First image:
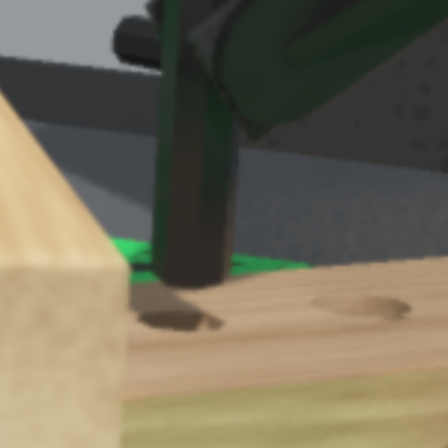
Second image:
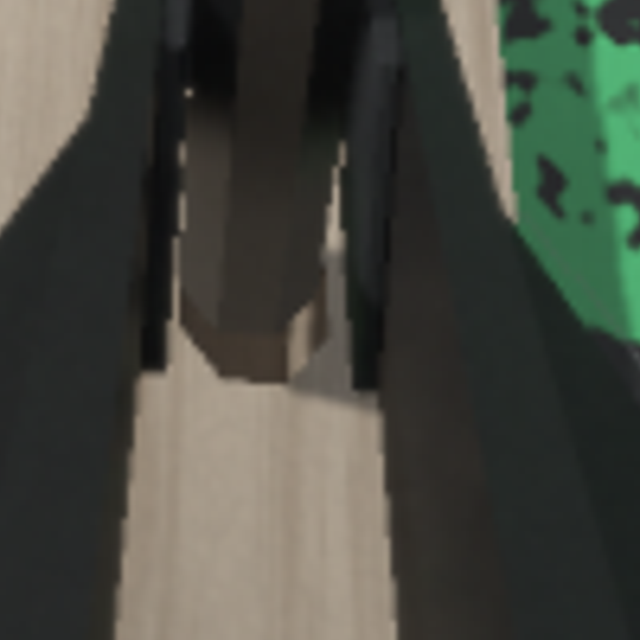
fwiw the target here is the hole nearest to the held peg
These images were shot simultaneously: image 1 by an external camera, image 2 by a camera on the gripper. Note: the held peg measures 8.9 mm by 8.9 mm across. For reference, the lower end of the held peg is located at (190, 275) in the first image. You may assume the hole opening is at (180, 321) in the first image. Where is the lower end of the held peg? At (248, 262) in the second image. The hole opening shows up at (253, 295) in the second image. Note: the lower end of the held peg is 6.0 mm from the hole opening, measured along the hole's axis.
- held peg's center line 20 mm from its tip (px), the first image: (199, 118)
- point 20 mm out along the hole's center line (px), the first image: (190, 155)
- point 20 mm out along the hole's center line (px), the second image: (330, 195)
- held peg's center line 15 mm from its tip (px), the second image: (259, 150)
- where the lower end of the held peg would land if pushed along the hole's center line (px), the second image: (228, 290)
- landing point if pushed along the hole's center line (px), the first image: (187, 324)
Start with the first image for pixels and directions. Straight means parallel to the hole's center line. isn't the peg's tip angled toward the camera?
no
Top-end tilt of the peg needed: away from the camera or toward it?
The top end needs tilting 12° away from the camera.
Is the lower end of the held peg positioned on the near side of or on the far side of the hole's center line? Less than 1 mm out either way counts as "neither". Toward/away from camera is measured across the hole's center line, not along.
near side
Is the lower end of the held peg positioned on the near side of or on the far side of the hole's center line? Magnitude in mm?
1.6 mm to the near side
